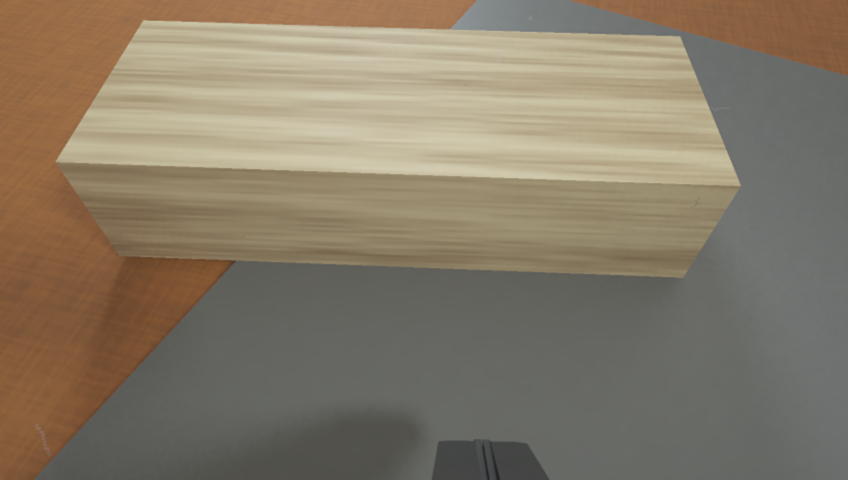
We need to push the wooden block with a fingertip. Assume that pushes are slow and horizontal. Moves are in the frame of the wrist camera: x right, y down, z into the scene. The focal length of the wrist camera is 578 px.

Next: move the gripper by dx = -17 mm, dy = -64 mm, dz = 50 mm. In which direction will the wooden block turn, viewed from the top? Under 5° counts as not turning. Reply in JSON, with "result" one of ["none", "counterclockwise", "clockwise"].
{"result": "none"}

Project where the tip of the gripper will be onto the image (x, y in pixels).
(398, 135)
